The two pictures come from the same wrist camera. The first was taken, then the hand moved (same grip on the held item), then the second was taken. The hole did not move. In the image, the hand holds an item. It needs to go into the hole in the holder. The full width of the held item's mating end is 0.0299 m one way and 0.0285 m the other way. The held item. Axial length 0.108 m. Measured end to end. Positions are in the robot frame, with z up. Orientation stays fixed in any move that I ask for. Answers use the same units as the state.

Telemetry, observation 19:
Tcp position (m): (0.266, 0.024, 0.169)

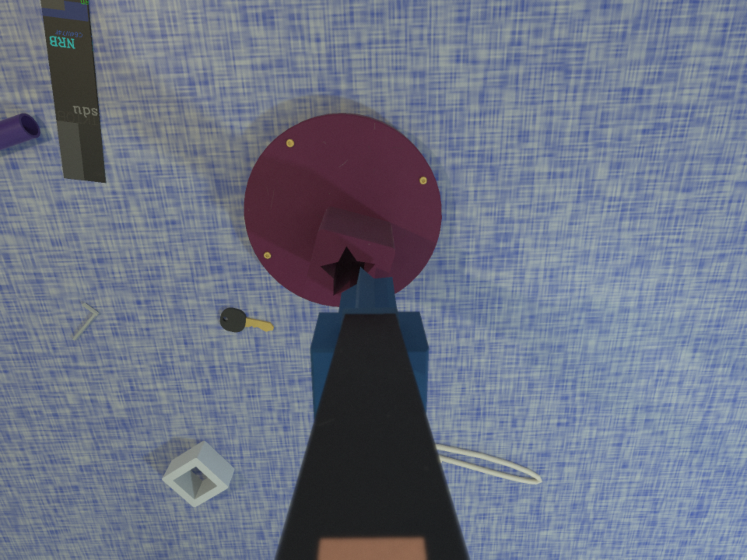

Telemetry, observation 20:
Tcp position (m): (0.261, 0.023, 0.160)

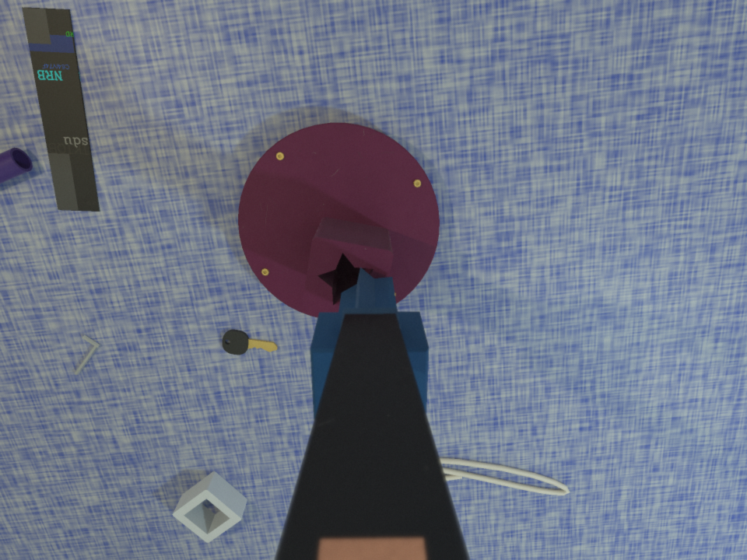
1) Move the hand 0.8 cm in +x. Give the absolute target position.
(0.269, 0.023, 0.160)
